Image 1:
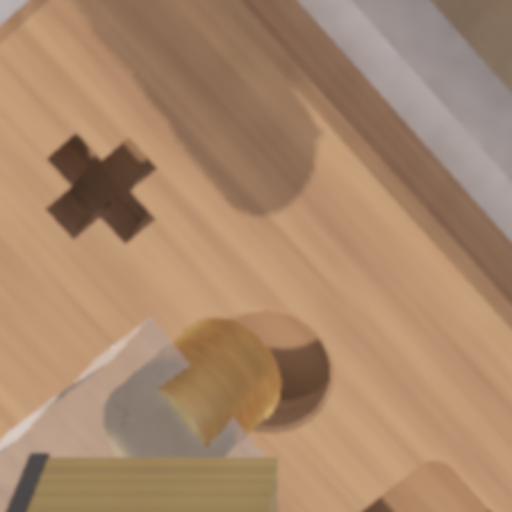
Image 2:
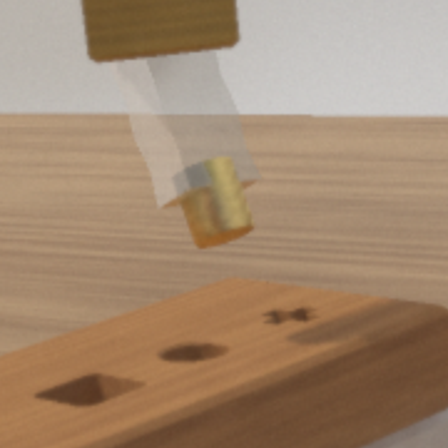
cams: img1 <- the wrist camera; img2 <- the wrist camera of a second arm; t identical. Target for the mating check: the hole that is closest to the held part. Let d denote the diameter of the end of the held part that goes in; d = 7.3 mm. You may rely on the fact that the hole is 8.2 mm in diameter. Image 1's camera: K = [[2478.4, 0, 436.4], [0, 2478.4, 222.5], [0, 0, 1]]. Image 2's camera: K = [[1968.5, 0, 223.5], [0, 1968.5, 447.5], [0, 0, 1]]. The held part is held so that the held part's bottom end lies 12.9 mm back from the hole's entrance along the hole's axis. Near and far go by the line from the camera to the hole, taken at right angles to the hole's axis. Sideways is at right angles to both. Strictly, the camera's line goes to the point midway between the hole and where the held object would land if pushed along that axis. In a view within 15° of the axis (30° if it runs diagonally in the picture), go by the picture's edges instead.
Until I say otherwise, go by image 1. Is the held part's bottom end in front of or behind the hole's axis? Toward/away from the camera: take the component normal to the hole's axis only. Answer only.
In front

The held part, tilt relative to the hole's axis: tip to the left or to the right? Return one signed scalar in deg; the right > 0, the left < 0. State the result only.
16

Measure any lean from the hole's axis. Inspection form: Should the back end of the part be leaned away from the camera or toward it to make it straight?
The back end should be leaned 22° toward the camera.

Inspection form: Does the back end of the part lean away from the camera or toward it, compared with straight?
The back end leans 22° away from the camera.
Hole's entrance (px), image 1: [268, 371]
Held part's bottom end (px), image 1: [232, 367]
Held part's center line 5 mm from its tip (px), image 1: [186, 408]
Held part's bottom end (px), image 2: [225, 237]
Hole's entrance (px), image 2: [195, 351]
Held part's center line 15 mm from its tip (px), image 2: [183, 115]
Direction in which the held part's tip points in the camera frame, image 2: [0.33, 0.94, -0.09]
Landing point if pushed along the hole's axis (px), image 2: [237, 345]
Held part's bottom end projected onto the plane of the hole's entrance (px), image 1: [264, 300]
